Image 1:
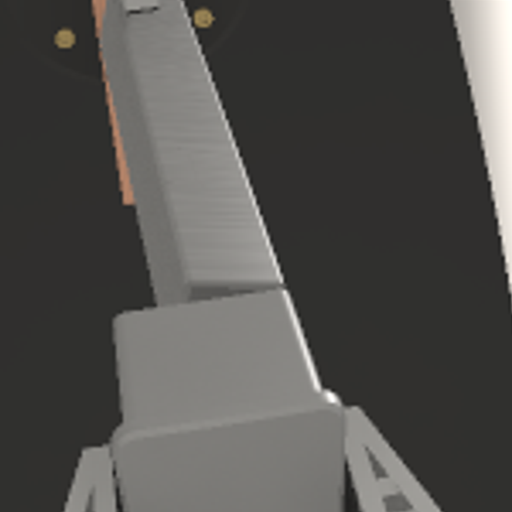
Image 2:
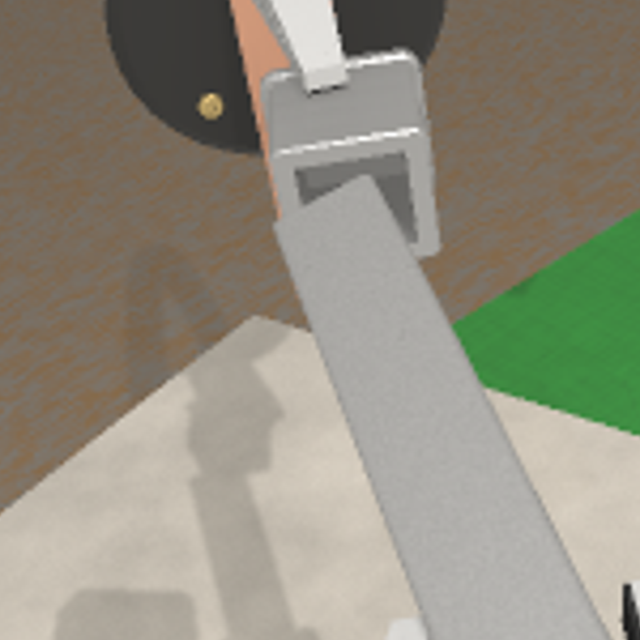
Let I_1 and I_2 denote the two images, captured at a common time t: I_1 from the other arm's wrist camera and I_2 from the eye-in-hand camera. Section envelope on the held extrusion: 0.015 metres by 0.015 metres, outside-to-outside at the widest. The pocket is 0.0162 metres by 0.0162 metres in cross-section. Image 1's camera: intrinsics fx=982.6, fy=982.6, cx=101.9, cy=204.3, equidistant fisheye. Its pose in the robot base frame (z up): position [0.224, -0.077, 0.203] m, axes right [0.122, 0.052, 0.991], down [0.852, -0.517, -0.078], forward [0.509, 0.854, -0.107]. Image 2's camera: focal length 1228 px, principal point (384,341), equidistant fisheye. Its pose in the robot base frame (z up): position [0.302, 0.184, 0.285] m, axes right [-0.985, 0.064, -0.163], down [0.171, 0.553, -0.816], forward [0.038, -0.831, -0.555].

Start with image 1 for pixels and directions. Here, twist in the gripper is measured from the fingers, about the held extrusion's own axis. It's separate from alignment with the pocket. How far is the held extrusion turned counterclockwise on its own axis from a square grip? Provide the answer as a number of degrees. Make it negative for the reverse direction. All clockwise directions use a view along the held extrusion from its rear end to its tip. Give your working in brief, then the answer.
Across its tip, its midline runs from (174,317) to (273,318)
Square in the fingers, that would run from (173,327) to (275,308)
So it's rolled about 16° counterclockwise
Answer: 16
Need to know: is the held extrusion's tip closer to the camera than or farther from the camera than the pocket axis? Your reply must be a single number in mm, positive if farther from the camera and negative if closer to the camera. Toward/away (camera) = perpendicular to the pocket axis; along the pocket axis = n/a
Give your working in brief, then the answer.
Image 1: tip at (224,318), pocket at (207,367)
Image 2: tip at (342,236), pocket at (357,206)
Let g be the gap along the axis, d the offset away from image 1's camera, and s the offset to the right in image 1
s ≈ 3.8 mm
In image 1 it looks 6.4 mm out along the axis: 0.66 g - 0.76 d + 0.02 s = 6.4
In image 2 it looks -2.6 mm across the axis (right is positive): -1.0 d + 0.05 s = -2.6
Solving: g = 12.8 mm, d = 2.8 mm
Answer: 2.8
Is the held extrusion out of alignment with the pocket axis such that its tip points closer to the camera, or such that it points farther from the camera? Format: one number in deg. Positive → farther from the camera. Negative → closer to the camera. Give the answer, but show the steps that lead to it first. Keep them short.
Tip at (224,318)
50 mm back along its center line: (167,114)
If it were straight, that would be at (183,157)
The difference has a component of 47.6 px closer to the camera
At about 4.8 px/mm, that's 47.6 / 4.8 = 9.9 mm
Its rear end leans asin(9.9 / 50) = 11° that way, so its tip points farther from the camera
Answer: 11
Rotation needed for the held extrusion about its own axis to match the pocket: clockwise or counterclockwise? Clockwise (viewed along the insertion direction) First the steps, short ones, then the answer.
Across its tip, its midline runs from (174,317) to (273,318)
Matched to the pocket, that would run from (173,327) to (275,308)
So it's rolled about 16° counterclockwise
Answer: clockwise
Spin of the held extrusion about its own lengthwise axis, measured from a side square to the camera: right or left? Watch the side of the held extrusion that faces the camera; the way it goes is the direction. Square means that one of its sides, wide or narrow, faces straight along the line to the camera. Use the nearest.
right
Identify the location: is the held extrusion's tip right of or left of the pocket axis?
right
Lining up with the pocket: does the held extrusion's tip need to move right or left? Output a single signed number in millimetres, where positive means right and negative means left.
-3.8
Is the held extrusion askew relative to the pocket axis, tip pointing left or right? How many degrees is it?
right, 1 degree
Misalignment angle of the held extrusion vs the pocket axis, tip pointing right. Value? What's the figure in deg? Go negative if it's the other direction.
1
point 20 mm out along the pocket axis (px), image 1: (189,281)
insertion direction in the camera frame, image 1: [0.05, 0.51, -0.86]
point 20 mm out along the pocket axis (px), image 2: (367,288)
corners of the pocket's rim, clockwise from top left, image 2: (293,169), (405,151), (418,242), (312,259)
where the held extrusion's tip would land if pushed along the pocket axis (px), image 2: (337,186)
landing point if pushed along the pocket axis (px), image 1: (239,375)
